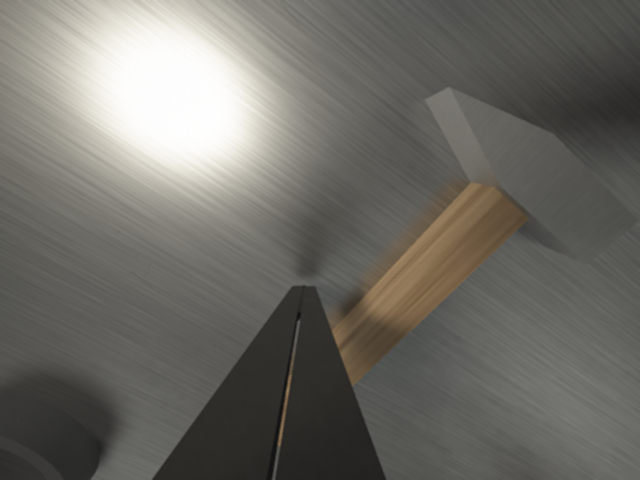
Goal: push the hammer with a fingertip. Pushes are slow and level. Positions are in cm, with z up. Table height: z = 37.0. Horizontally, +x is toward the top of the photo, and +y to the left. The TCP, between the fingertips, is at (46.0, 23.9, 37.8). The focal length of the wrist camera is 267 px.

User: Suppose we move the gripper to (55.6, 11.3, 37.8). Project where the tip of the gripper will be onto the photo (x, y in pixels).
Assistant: (607, 82)

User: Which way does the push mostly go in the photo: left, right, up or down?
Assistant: right

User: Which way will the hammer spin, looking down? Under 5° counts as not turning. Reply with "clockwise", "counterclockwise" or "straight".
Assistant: clockwise
